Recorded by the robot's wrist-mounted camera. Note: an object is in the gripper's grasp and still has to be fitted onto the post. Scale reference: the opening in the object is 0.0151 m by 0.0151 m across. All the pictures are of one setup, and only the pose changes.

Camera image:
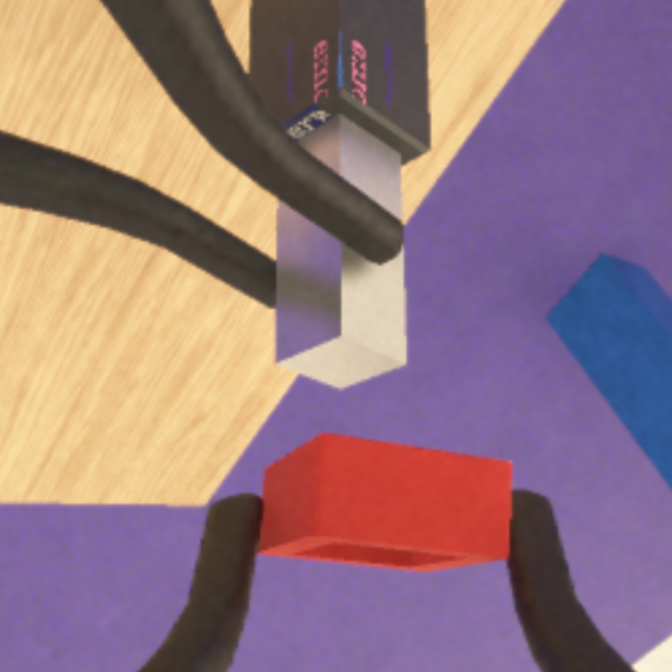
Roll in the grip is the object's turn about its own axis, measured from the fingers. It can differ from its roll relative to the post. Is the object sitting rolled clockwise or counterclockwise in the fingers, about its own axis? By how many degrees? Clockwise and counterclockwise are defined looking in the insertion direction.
Clockwise, 22°
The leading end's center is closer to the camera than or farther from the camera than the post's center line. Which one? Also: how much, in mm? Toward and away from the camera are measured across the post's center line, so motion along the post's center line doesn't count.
Closer, 0.4 mm
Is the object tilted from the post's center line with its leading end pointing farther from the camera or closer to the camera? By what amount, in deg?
Closer, 5°
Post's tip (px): (340, 364)

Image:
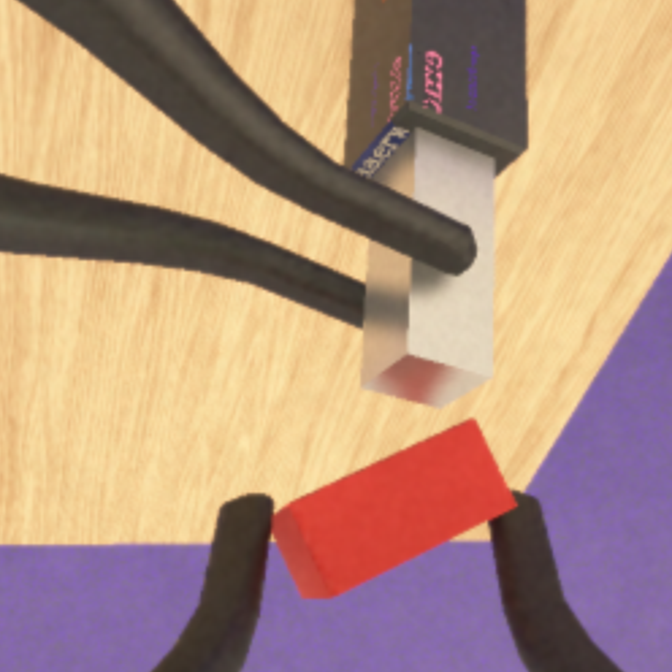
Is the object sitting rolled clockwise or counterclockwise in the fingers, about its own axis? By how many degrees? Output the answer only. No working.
Clockwise, 14°
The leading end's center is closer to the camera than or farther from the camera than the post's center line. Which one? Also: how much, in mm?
Farther, 2.8 mm
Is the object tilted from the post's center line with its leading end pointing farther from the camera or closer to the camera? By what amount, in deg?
Closer, 18°
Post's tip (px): (425, 383)

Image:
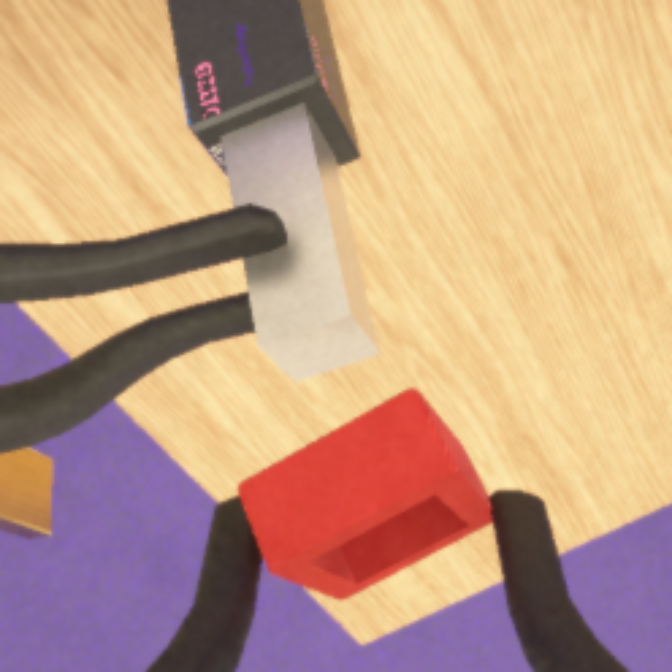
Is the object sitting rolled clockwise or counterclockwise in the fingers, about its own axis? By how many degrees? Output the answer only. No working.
Counterclockwise, 20°
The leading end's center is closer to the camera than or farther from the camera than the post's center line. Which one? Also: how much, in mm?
Farther, 5.0 mm
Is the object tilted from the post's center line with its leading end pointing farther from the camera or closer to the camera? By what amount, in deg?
Farther, 3°
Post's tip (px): (321, 350)

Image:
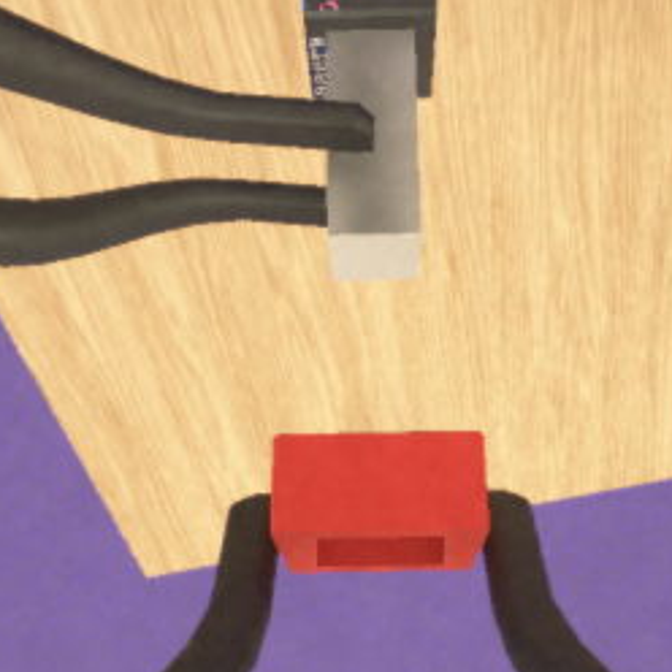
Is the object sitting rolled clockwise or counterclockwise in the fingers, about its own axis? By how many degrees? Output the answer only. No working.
0°
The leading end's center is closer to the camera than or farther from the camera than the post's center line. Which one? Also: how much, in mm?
0.0 mm
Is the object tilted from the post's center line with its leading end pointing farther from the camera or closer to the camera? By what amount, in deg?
0°
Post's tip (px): (374, 258)

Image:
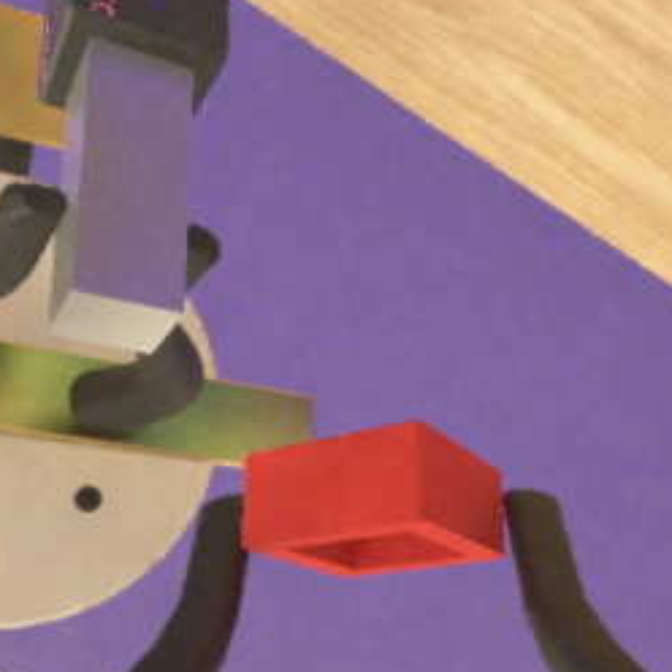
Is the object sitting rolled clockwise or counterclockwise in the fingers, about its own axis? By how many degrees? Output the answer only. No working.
Counterclockwise, 28°
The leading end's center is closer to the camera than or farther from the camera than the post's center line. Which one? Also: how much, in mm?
Farther, 12.1 mm
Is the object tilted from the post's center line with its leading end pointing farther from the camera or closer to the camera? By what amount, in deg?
0°
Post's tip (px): (114, 324)

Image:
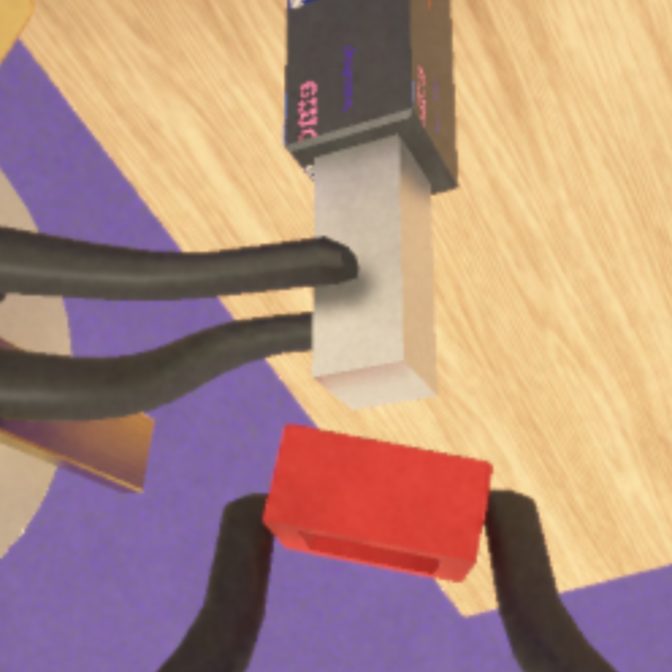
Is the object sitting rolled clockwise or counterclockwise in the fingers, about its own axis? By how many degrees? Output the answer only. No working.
Counterclockwise, 1°
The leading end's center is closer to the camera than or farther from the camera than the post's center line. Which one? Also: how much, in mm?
Farther, 1.8 mm
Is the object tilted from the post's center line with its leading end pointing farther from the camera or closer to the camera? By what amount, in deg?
Closer, 6°
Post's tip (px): (376, 386)

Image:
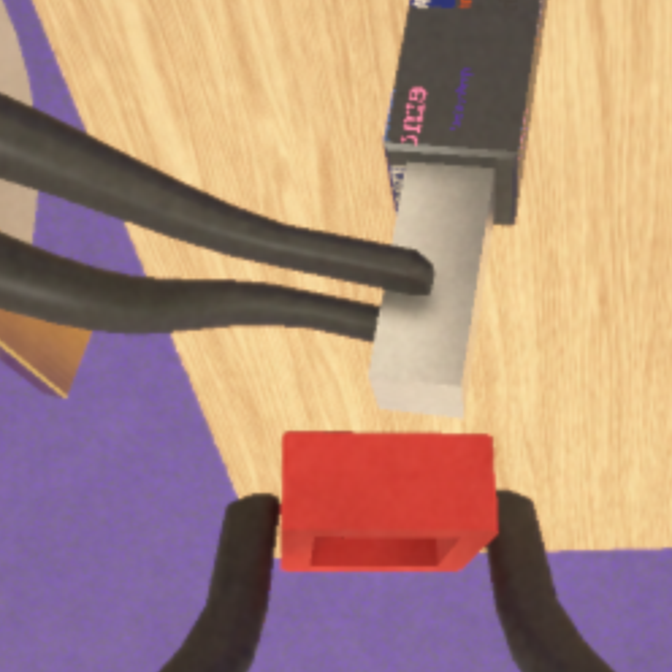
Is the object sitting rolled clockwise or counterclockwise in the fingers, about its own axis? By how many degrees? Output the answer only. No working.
Clockwise, 6°
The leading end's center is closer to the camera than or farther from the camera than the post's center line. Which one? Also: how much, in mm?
Closer, 4.5 mm
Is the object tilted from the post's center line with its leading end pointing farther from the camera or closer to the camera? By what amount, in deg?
Farther, 2°
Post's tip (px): (417, 398)

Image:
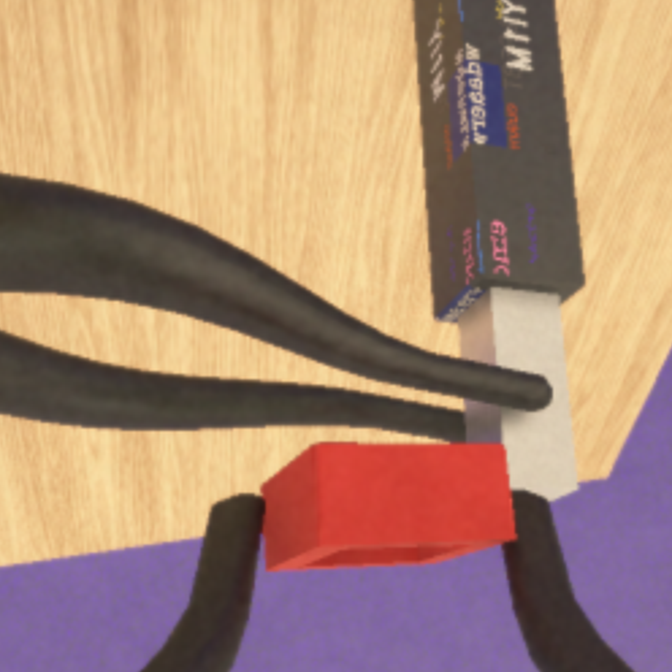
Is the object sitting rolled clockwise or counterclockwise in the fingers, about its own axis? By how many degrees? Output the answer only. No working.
Clockwise, 21°
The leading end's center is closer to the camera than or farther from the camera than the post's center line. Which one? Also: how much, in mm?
Closer, 27.1 mm
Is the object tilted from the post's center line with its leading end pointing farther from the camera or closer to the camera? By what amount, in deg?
Closer, 3°
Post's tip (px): (523, 496)
